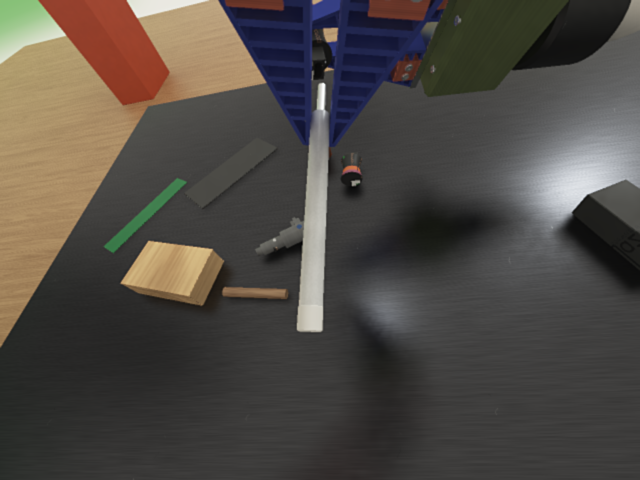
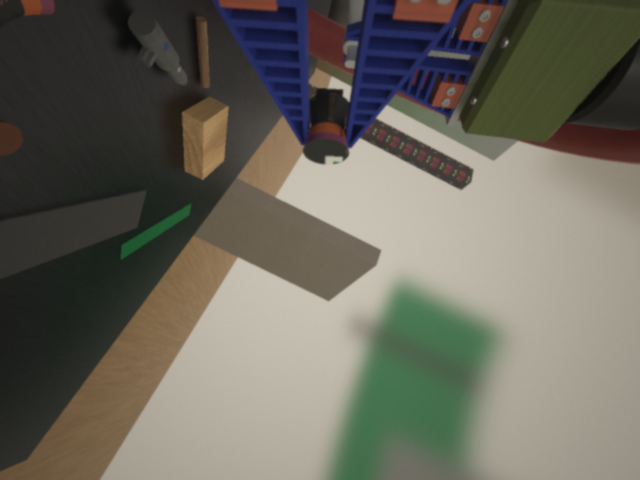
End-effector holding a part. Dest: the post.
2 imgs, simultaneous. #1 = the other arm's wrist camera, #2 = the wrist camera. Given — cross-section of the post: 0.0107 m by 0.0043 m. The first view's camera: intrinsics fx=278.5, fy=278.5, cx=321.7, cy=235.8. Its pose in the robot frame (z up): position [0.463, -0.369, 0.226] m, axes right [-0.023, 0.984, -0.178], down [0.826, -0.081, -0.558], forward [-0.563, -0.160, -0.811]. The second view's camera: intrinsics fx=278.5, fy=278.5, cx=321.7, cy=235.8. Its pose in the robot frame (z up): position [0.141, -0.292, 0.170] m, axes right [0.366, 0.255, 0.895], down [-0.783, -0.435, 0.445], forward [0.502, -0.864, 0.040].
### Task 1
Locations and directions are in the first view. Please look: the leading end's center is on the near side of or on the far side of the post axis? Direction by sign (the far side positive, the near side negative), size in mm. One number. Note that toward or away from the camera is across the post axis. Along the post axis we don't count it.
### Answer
11.8

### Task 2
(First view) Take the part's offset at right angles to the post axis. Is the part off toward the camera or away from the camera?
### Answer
away from the camera
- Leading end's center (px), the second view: (329, 94)
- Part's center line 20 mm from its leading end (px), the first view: (313, 45)
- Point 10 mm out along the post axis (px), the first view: (322, 77)

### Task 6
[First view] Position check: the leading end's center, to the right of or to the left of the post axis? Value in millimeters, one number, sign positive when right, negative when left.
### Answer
-2.7
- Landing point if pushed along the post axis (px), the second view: (334, 67)
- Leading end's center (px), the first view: (318, 70)
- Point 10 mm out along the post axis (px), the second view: (353, 73)
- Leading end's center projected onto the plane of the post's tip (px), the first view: (316, 107)

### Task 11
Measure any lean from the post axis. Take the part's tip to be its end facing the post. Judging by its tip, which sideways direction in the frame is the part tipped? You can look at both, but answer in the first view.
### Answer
Right

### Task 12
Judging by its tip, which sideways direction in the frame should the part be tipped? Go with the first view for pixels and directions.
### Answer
Left

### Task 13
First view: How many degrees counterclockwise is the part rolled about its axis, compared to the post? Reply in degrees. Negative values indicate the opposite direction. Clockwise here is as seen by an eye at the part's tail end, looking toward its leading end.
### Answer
1
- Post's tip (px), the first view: (321, 91)
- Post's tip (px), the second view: (353, 64)
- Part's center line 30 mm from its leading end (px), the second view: (326, 138)

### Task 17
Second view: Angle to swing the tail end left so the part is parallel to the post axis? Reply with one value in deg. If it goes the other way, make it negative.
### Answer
3

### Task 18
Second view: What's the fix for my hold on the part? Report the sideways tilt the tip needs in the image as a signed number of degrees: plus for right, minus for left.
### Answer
3°

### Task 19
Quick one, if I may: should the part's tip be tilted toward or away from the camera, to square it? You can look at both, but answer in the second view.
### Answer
Away

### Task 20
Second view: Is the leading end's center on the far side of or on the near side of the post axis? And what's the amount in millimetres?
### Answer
Far side, 3.1 mm

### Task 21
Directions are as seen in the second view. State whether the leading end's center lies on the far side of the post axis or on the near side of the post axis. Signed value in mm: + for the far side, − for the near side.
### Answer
3.1
